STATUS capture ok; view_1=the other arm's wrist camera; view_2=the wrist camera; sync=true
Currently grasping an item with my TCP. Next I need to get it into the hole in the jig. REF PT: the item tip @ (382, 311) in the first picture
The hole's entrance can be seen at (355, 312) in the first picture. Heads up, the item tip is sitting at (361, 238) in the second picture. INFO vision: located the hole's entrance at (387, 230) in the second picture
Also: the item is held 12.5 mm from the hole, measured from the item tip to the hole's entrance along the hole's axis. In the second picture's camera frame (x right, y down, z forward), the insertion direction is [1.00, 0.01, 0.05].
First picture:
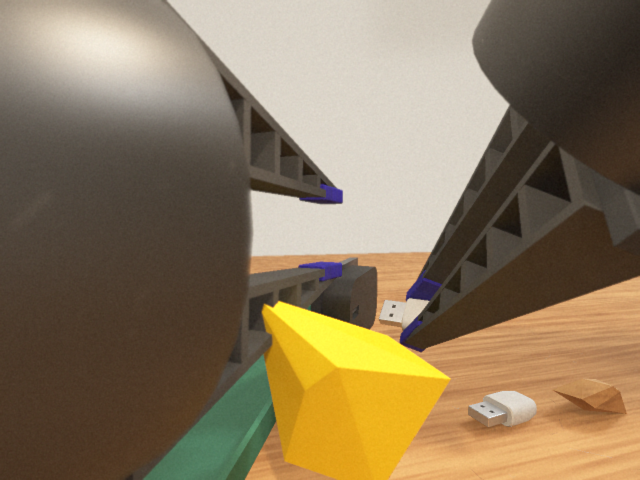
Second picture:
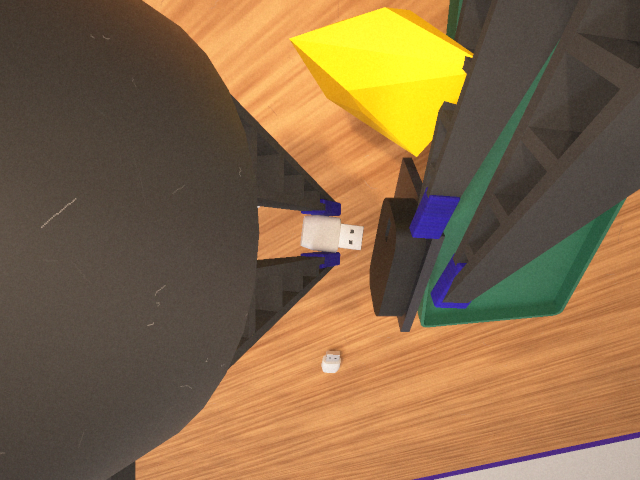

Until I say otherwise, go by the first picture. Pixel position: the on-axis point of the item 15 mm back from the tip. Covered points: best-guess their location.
(411, 316)
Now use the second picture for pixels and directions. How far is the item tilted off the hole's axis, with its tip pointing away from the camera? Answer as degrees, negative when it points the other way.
5.0
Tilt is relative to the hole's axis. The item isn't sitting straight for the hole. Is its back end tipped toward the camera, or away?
Toward
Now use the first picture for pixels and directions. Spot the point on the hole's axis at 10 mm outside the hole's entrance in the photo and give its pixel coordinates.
(375, 314)
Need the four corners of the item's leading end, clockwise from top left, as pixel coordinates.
(384, 299), (386, 304), (380, 324), (378, 319)
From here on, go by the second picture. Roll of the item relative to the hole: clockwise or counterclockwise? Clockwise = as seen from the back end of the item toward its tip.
counterclockwise
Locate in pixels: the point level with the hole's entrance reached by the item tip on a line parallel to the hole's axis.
(386, 238)
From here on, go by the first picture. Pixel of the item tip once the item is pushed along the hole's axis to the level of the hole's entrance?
(358, 309)
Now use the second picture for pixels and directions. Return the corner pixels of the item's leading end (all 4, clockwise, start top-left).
(361, 226), (364, 226), (361, 250), (358, 249)
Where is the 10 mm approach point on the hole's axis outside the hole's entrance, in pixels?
(367, 229)
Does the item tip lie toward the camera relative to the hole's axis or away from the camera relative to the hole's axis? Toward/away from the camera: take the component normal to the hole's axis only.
away
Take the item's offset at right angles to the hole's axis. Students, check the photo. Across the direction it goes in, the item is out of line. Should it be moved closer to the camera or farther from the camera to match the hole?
Closer
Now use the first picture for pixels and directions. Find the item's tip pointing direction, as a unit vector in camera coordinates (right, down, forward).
[-0.89, -0.06, 0.46]
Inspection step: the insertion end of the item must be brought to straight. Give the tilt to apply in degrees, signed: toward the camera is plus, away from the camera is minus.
7.7°
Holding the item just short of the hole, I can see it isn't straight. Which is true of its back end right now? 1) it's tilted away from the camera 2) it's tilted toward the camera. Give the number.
2
